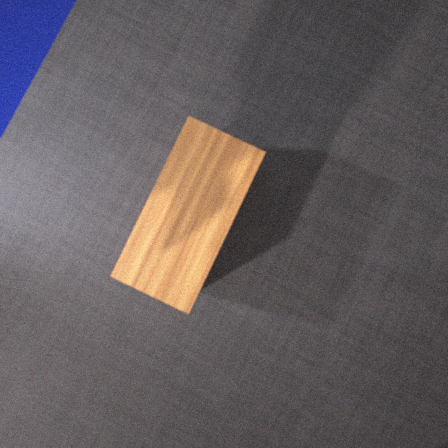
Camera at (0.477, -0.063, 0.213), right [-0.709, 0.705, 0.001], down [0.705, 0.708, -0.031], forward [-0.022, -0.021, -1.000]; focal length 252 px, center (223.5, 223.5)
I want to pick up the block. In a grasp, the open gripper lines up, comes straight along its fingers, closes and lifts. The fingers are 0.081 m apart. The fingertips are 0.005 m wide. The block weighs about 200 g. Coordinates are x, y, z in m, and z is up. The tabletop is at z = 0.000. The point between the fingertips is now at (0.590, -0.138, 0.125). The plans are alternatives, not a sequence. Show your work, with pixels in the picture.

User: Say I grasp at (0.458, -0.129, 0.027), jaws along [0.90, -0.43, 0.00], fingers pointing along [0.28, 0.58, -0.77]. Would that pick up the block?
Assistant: Open fingertips: (128, 169) and (231, 133)
Their height above the table: 0.027 m
Way in: clear.
The fingers overlap it by 0.016 m from their tips.
They meet a corner or a slope.
That's too steep for friction to hold.
Answer: No.

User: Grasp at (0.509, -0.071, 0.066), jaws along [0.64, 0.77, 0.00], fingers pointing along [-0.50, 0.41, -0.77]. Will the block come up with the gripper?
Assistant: Open fingertips: (168, 191) and (180, 331)
Their height above the table: 0.066 m
Way in: clear.
Between the pads: nothing. They close 0.011 m short of it.
Answer: No.
